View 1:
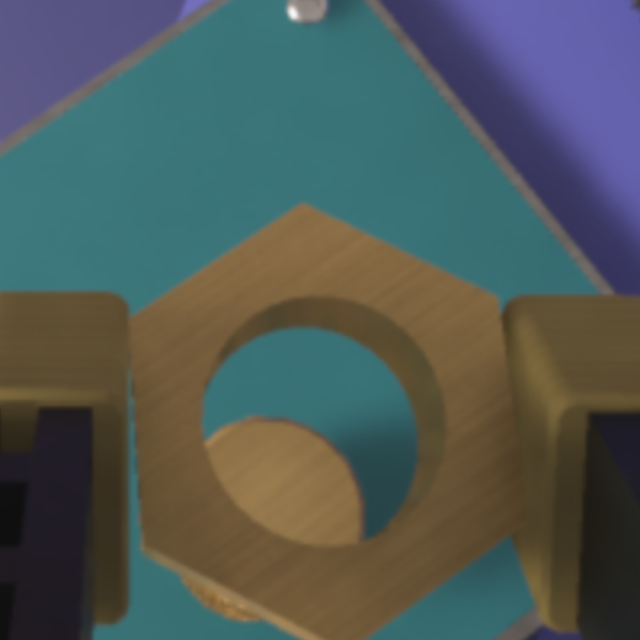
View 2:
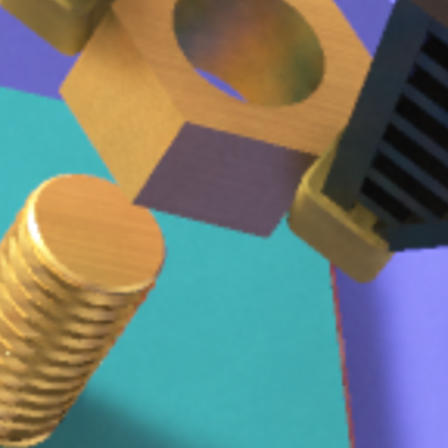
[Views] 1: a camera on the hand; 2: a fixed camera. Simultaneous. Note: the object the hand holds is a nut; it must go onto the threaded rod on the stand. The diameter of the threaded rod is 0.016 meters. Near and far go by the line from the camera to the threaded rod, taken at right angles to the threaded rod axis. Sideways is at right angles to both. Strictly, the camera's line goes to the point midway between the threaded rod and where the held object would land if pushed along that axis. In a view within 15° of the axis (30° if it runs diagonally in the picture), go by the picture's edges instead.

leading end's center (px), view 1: x=307, y=439
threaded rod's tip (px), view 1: x=271, y=513
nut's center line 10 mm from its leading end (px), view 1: x=319, y=423
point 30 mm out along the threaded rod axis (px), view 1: x=301, y=480
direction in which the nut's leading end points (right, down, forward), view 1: [0.03, 0.37, 0.93]
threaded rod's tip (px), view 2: x=98, y=230
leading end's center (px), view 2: x=192, y=126
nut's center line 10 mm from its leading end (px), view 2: x=233, y=64
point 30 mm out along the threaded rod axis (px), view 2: x=218, y=46
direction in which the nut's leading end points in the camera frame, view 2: [-0.31, 0.60, 0.74]
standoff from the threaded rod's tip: 16 mm
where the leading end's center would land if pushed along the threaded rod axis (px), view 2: x=131, y=220
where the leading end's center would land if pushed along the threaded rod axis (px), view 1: x=290, y=460
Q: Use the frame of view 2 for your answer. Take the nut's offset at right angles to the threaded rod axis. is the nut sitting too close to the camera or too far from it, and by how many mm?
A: too far from the camera, 4 mm
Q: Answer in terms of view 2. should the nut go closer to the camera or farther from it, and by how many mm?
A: closer to the camera, 4 mm
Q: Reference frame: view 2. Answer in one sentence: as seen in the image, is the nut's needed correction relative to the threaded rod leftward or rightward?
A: Its needed correction is leftward.
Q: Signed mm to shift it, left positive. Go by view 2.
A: 2 mm
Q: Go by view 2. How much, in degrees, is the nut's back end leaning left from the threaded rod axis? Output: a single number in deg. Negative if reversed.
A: 0
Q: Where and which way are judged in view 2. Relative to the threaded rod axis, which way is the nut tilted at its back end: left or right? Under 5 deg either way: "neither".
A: neither
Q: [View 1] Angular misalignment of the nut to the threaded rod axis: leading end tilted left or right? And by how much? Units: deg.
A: 0 deg
